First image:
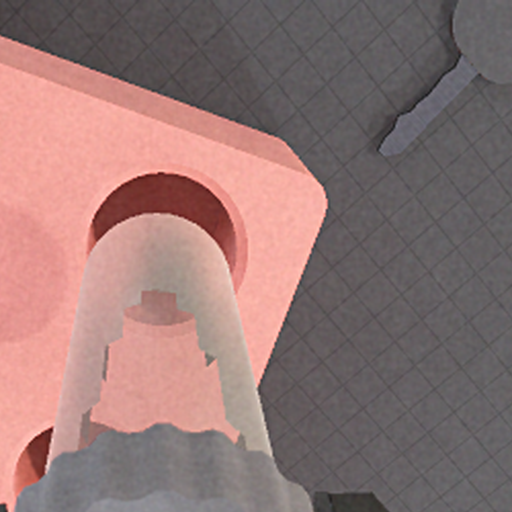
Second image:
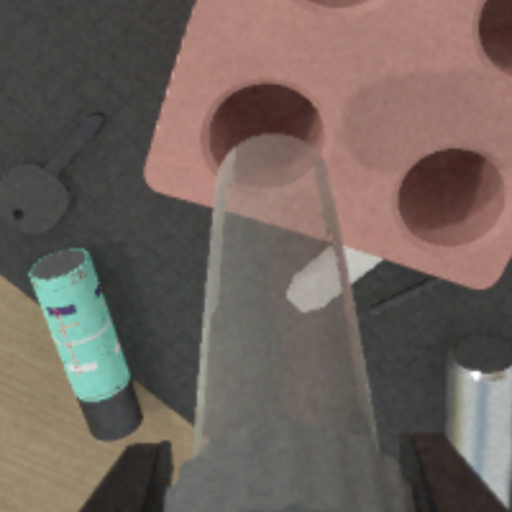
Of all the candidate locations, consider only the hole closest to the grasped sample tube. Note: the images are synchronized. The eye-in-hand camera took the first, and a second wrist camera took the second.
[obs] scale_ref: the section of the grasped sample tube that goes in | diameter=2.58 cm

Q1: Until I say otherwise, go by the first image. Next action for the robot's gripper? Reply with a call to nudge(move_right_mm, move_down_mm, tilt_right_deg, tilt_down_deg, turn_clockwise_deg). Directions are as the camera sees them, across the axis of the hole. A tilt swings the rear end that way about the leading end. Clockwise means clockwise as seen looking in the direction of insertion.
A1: nudge(1.4, -0.2, 0, -2, 0)
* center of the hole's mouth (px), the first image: [161, 253]
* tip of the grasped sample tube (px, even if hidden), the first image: [156, 288]
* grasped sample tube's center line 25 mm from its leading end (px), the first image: [157, 330]
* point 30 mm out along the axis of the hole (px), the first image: [164, 289]
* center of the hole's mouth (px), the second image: [266, 140]
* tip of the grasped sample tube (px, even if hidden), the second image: [273, 185]
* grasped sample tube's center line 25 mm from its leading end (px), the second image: [275, 232]
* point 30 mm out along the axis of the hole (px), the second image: [267, 188]
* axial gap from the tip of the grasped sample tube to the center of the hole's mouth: 29.1 mm
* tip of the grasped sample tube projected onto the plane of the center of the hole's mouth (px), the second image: [272, 139]
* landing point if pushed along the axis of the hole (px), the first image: [154, 254]
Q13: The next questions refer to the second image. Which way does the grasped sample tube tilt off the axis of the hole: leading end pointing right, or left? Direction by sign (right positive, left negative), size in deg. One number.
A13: 0
